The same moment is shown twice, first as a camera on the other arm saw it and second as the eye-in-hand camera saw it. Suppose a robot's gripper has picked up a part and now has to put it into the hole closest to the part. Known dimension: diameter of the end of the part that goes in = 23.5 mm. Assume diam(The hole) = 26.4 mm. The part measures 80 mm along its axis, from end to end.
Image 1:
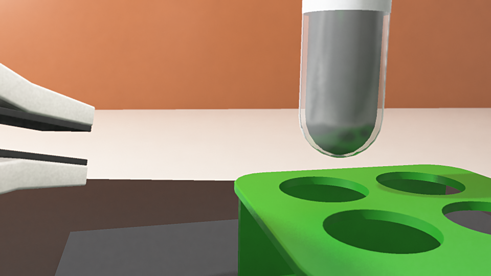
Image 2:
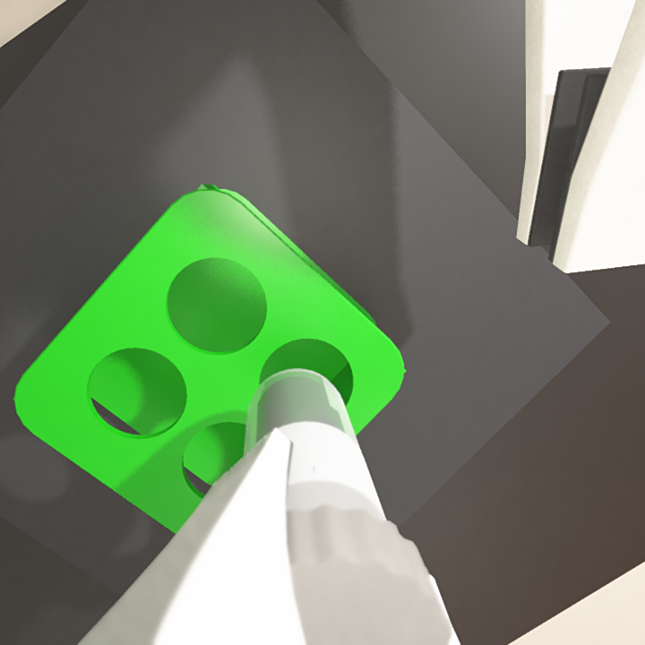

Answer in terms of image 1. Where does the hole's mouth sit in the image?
(323, 188)

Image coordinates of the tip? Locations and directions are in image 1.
(338, 156)

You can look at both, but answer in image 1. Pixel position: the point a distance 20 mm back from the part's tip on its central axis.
(341, 86)

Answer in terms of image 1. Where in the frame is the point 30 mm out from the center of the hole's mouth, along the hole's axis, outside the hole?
(328, 86)

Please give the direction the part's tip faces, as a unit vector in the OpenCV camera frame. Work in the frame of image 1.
[-0.02, 0.98, 0.18]

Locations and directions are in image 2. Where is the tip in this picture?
(294, 399)

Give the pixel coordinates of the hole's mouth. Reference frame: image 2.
(306, 384)

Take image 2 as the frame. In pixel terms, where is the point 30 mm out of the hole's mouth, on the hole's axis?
(316, 431)

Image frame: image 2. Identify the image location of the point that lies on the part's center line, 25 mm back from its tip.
(300, 443)

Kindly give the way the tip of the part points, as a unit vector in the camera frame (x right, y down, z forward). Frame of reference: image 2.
[-0.10, -0.24, 0.97]

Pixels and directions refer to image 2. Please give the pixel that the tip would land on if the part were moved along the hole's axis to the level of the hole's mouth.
(292, 385)

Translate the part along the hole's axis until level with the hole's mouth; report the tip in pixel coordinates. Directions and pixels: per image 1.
(336, 190)

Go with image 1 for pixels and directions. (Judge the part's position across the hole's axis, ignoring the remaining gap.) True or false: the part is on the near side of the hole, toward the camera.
True

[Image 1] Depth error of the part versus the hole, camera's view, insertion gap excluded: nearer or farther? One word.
nearer

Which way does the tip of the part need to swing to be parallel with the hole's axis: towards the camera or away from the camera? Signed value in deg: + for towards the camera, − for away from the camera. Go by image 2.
0
